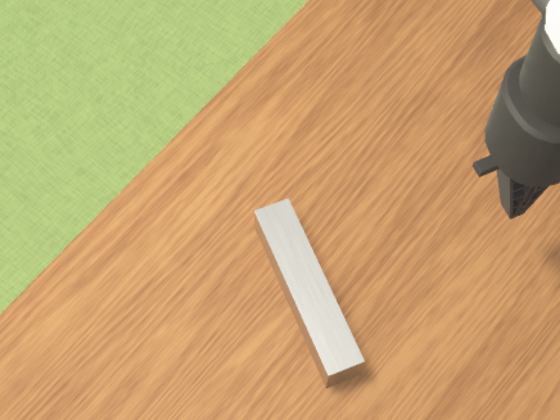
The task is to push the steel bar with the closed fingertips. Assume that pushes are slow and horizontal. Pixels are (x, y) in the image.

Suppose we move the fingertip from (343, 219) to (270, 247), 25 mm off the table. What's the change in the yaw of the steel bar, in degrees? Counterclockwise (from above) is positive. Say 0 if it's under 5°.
24
